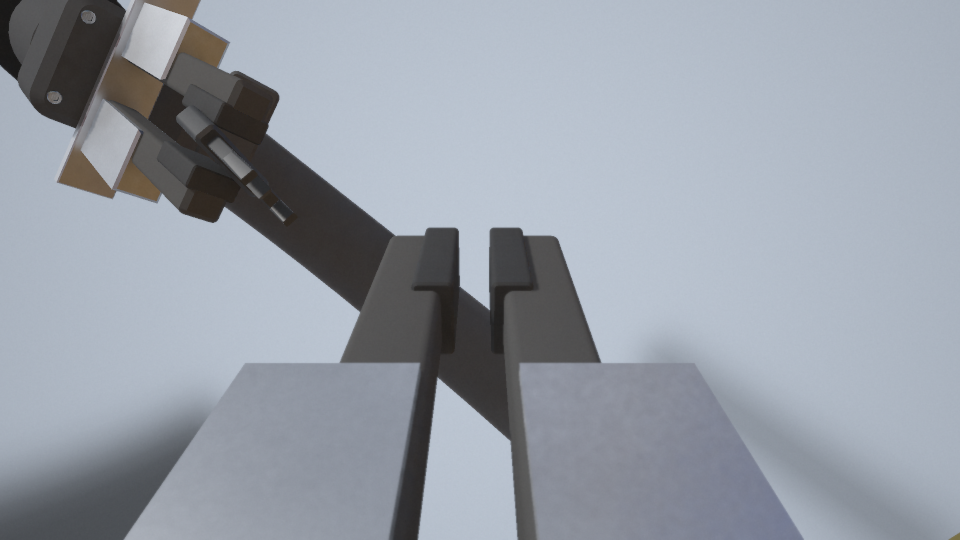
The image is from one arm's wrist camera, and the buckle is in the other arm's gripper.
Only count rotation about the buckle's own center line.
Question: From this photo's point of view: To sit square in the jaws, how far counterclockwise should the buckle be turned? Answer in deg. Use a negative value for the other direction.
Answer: 23
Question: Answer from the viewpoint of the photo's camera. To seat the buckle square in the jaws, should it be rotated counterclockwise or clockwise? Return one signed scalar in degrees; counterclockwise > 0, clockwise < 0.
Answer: 23
